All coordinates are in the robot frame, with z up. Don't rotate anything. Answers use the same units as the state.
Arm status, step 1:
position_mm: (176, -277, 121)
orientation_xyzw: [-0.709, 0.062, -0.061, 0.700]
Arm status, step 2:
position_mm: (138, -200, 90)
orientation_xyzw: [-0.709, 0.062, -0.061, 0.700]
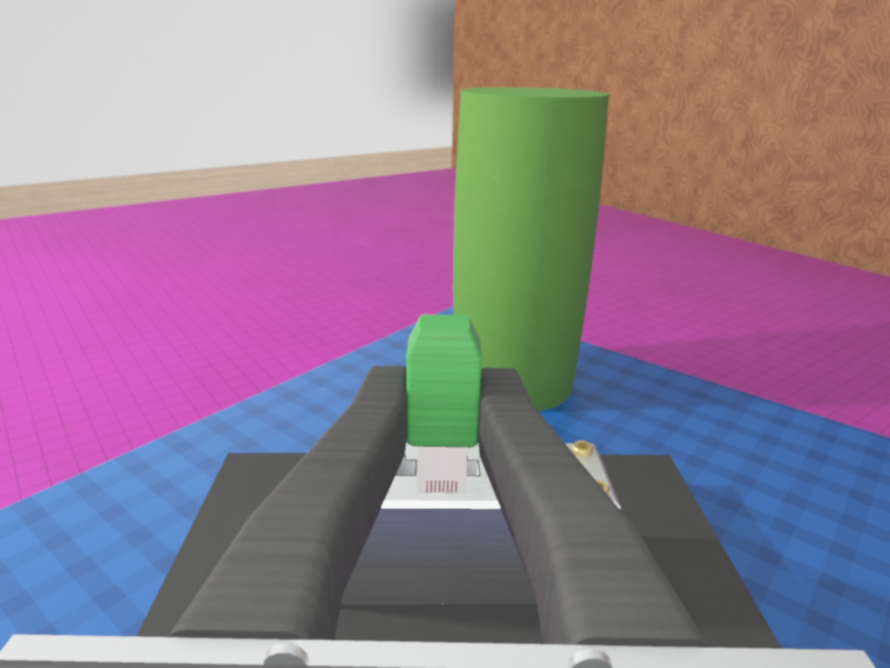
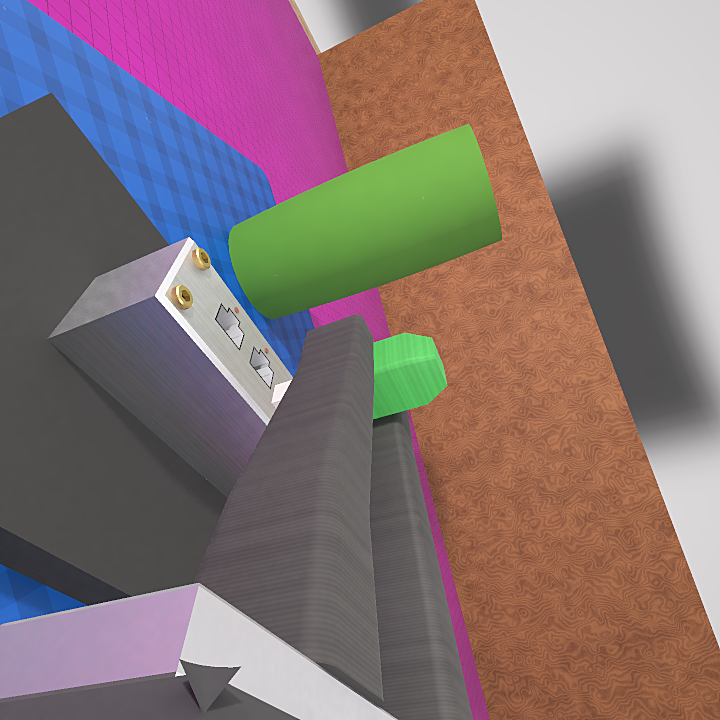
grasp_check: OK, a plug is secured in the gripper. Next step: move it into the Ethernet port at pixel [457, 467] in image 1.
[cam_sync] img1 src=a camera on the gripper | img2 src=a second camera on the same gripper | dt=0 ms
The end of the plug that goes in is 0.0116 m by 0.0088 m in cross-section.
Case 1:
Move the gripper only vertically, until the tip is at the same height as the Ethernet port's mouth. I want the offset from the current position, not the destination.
(0, 0, -15)
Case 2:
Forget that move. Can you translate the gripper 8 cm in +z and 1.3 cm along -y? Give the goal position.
(138, -213, 170)
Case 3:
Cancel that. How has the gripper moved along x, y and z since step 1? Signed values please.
(-38, 77, -31)
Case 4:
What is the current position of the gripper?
(138, -200, 90)
